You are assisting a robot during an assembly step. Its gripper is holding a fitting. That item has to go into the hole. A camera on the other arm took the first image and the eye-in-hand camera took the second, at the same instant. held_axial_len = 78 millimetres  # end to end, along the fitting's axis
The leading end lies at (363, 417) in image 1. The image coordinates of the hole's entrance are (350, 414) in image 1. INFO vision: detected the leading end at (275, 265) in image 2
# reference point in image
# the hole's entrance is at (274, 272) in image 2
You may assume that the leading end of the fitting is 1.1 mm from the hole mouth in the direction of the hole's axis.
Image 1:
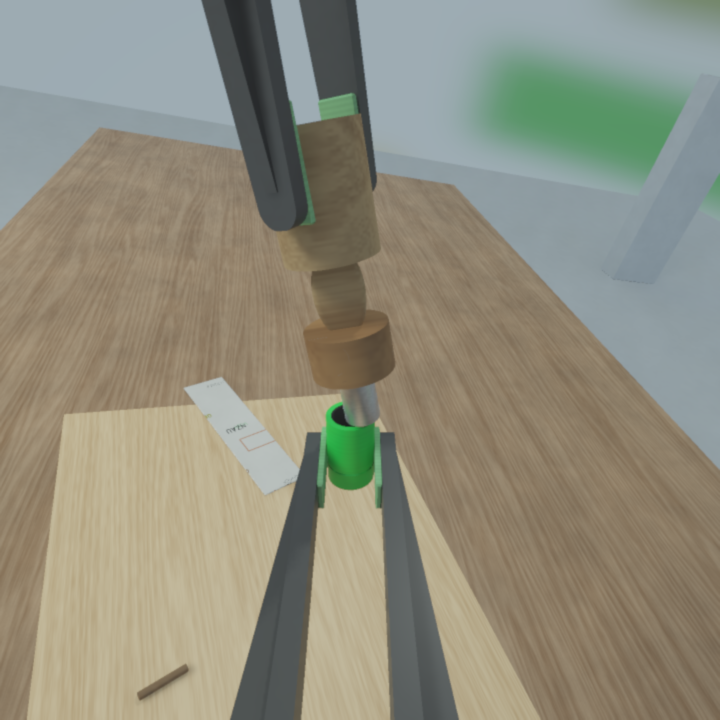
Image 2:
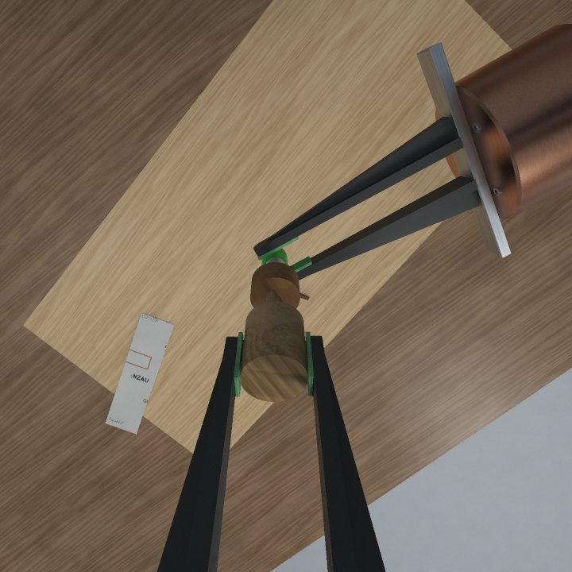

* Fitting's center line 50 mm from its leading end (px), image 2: (274, 328)
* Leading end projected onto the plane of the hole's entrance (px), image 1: (363, 420)
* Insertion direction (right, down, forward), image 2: [-0.03, -0.40, 0.92]
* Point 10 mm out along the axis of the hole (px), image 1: (349, 386)
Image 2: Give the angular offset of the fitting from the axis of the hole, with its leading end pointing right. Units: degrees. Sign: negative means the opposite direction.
+1
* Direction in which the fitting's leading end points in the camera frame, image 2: [-0.01, -0.57, 0.82]
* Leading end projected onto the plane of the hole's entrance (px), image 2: (275, 264)
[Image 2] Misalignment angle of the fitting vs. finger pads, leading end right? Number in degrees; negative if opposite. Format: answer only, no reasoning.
0
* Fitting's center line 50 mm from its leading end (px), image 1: (330, 247)
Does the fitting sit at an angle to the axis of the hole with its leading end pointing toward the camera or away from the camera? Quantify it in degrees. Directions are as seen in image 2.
Toward, 11°
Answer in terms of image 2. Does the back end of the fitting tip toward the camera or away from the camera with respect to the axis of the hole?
Away
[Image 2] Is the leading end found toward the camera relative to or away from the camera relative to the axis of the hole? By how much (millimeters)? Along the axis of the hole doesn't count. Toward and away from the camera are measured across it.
Toward, 5 mm
